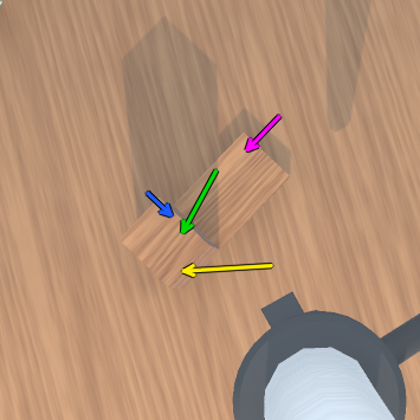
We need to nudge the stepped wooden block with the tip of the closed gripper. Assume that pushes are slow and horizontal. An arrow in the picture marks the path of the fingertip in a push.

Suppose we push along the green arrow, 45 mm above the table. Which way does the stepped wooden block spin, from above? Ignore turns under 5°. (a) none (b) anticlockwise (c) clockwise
a
